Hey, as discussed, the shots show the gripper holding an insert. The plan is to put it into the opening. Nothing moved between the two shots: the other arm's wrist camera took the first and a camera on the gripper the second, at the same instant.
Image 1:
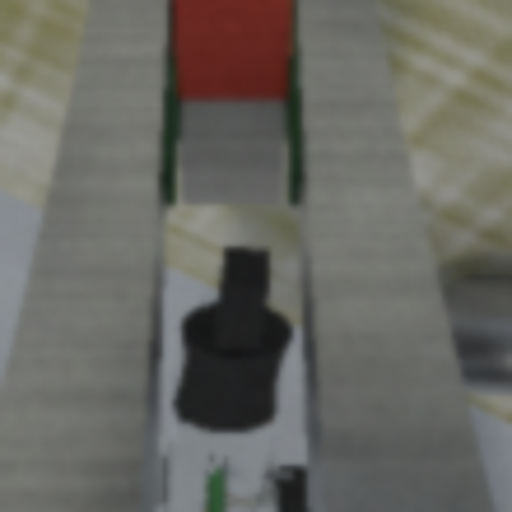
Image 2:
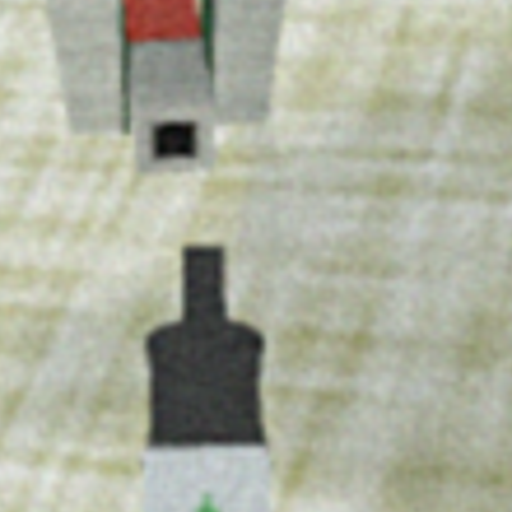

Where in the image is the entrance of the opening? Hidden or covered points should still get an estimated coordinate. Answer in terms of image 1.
(232, 165)
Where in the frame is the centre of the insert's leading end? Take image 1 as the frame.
(247, 265)
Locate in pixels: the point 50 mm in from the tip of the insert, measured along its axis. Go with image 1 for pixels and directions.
(211, 495)
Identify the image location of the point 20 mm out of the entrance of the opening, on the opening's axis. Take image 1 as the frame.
(232, 301)
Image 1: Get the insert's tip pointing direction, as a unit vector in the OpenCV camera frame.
[0.08, -0.74, -0.67]
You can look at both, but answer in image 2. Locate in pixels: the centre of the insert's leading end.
(203, 260)
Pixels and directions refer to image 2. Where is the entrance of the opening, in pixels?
(174, 140)
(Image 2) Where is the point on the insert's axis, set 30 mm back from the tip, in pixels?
(207, 487)
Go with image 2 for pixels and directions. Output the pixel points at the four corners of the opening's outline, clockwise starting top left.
(150, 123), (197, 119), (198, 157), (152, 160)
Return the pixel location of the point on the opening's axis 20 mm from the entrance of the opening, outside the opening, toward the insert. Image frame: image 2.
(191, 259)
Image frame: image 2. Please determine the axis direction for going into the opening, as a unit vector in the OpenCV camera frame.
[-0.07, -0.64, 0.76]
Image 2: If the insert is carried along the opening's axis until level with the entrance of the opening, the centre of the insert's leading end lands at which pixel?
(188, 156)
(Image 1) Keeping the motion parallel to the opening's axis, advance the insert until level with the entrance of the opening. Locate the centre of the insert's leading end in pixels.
(248, 145)
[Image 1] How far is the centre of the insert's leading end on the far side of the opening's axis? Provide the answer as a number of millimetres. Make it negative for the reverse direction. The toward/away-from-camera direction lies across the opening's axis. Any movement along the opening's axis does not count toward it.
2
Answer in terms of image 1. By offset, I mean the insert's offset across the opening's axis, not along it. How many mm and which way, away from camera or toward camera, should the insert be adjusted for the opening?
2 mm toward the camera.
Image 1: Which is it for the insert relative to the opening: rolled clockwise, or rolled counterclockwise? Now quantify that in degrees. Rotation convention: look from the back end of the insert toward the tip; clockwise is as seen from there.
Can't tell exactly from this view: somewhere between 4° clockwise and 25° counterclockwise. I'd look again from closer, or from another side.
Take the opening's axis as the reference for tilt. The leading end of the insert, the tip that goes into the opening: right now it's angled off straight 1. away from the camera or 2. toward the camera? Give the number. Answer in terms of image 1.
2
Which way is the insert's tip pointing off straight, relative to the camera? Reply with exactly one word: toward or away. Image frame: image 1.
toward
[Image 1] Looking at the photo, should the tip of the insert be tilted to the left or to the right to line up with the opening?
To the left.
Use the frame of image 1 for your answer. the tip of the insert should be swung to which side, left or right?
left
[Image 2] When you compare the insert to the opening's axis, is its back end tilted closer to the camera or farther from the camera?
farther
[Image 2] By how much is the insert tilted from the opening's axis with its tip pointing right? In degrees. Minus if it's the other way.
5
